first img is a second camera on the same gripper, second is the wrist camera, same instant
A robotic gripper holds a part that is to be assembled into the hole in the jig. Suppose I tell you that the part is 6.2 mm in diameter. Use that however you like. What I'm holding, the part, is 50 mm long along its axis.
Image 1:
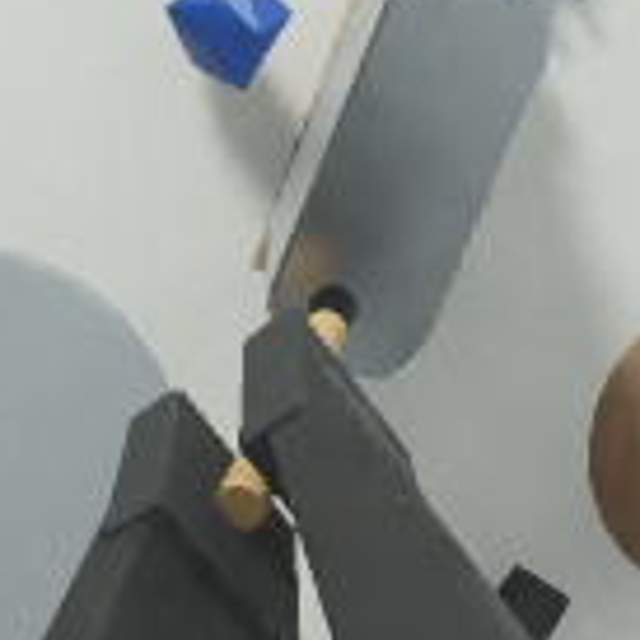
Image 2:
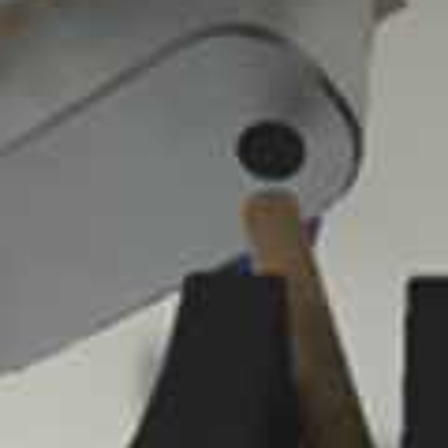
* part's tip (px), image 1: [326, 330]
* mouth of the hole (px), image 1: [332, 309]
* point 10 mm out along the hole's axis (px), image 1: [335, 330]
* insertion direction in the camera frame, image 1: [0.00, -0.33, 0.94]
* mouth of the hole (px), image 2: [271, 151]
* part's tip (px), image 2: [270, 212]
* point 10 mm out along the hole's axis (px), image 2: [261, 201]
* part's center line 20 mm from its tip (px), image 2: [305, 337]
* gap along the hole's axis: 11 mm
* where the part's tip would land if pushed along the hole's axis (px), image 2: [280, 159]
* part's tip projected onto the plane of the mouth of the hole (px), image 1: [323, 308]

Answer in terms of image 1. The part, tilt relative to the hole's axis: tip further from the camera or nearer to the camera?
nearer

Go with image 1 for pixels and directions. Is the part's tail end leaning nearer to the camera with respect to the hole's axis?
no

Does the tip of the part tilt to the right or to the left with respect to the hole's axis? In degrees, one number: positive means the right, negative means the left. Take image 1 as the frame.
14

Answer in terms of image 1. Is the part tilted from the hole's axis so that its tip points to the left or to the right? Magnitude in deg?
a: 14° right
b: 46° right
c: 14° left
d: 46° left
a

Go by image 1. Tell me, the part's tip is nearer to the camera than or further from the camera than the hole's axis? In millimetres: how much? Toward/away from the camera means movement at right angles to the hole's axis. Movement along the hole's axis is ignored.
0 mm

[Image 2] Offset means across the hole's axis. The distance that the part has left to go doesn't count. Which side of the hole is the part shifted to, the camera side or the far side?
The far side, 1 mm.

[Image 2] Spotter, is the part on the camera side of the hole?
No
